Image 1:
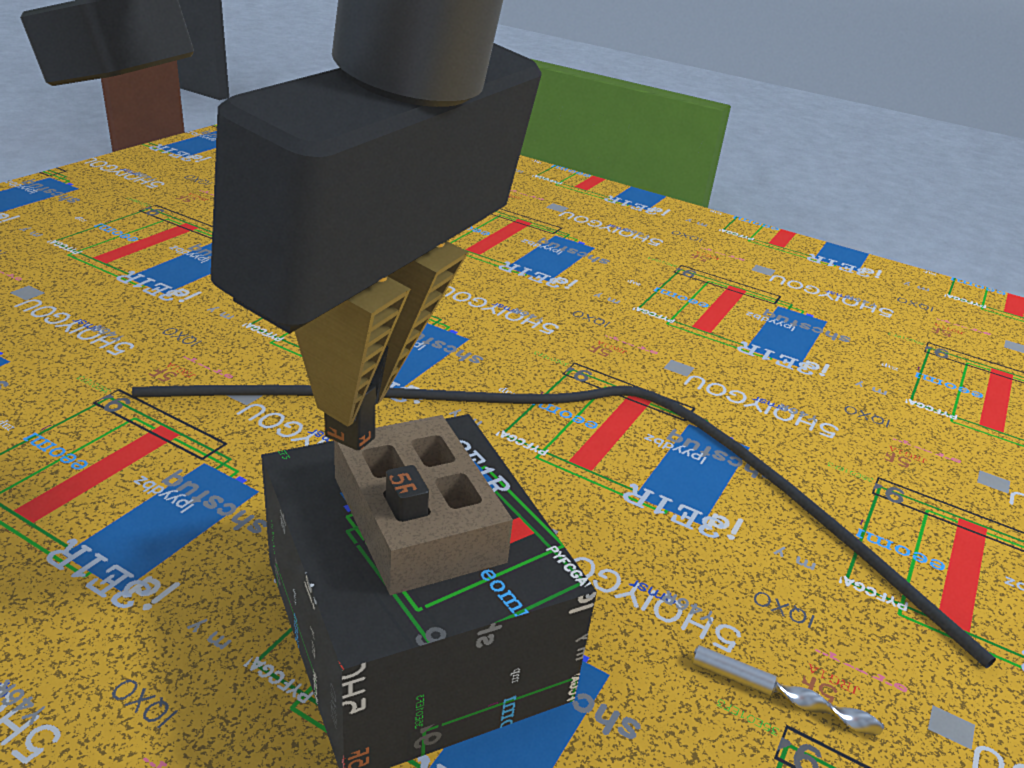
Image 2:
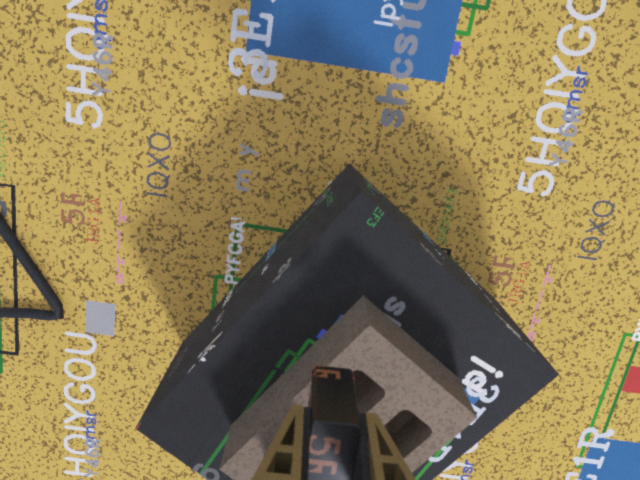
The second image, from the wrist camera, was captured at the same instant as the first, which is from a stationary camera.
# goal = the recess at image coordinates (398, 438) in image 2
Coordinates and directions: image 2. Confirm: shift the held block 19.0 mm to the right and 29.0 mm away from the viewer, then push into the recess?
No. Roll the held block 36° clockwise, as seen from its tail end. Then make that move, and push it straight in.
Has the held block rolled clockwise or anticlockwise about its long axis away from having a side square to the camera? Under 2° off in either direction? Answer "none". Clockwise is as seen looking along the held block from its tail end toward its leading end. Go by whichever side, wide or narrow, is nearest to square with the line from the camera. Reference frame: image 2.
Clockwise
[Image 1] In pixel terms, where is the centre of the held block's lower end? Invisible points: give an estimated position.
(350, 436)
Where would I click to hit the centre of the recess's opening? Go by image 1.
(433, 450)
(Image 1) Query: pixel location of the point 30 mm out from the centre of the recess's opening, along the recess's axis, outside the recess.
(436, 391)
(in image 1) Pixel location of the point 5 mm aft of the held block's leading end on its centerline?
(349, 426)
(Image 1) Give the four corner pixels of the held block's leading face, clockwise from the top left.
(322, 436), (341, 422), (377, 437), (358, 452)
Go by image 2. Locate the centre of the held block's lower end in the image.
(330, 393)
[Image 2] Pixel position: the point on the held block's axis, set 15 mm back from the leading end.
(331, 427)
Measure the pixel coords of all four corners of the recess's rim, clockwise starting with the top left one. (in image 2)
(362, 444), (405, 406), (435, 431), (392, 467)
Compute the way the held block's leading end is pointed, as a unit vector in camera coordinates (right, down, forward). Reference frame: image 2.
[0.01, -0.28, 0.96]
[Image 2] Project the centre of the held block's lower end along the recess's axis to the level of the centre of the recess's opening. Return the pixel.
(329, 368)
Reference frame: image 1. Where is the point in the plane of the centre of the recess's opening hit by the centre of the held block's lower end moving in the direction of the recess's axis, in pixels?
(350, 462)
